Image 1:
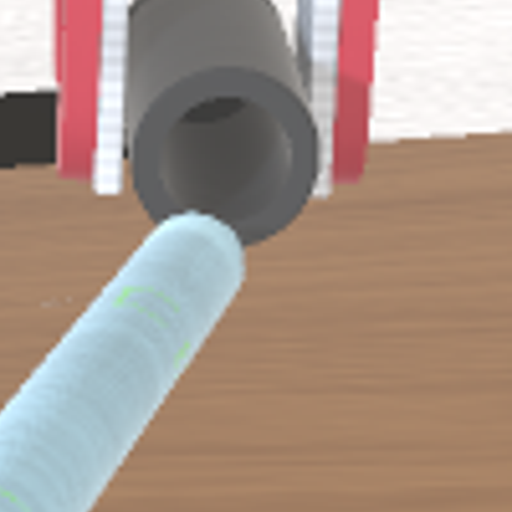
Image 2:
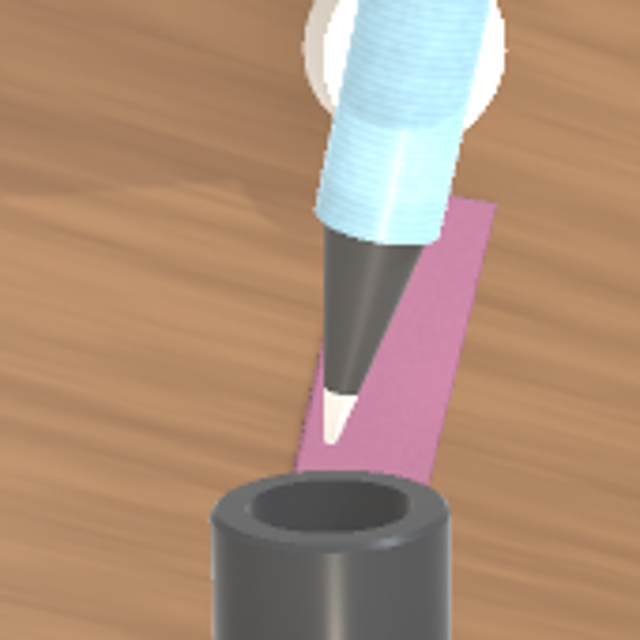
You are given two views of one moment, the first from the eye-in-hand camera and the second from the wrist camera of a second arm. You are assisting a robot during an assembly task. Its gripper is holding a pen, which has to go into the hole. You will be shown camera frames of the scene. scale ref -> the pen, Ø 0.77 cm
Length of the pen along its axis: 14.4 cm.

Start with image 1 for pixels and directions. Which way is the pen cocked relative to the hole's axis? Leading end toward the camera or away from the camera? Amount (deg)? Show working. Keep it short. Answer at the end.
Leading end at (219, 228)
50 mm back along its center line: (116, 365)
If it were straight, that would be at (267, 449)
The difference has a component of 108.8 px toward the camera
At about 14.17 px/mm, that's 108.8 / 14.17 = 7.7 mm
Its back end leans asin(7.7 / 50) = 9° that way, so its leading end points away from the camera
Final answer: Away, 9°

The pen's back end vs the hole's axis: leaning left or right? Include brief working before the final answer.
Leading end at (219, 228)
50 mm back along its center line: (116, 365)
If it were straight, that would be at (267, 449)
The difference has a component of 128.1 px left
At about 15.24 px/mm, that's 128.1 / 15.24 = 8.4 mm
Its back end leans asin(8.4 / 50) = 10° that way, so its leading end points right
Final answer: Left

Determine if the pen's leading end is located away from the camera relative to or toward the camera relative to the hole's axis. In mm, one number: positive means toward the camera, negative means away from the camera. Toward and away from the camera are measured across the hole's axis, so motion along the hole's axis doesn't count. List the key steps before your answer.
Image 1: leading end at (219, 228), hole at (225, 160)
Image 2: leading end at (329, 441), hole at (330, 505)
Let g be the gap along the axis, d the offset away from image 1's camera, and s the offset to the right in image 1
s ≈ -1.6 mm
In image 1 it looks 5.1 mm out along the axis: 0.28 g + 0.96 d + 0.01 s = 5.1
In image 2 it looks 4.0 mm out along the axis: 0.95 g + 0.31 d - 0.11 s = 4.0
Solving: g = 2.5 mm, d = 4.6 mm
Final answer: -4.6
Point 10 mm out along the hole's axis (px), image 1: (234, 196)
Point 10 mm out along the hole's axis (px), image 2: (327, 349)
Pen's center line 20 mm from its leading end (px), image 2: (395, 138)
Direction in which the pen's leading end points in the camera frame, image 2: [-0.17, 0.87, 0.46]
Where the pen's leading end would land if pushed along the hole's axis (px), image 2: (330, 480)
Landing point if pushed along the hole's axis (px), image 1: (217, 219)

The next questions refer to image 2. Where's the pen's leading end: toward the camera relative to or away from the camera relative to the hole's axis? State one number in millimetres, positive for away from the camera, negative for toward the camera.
4.8
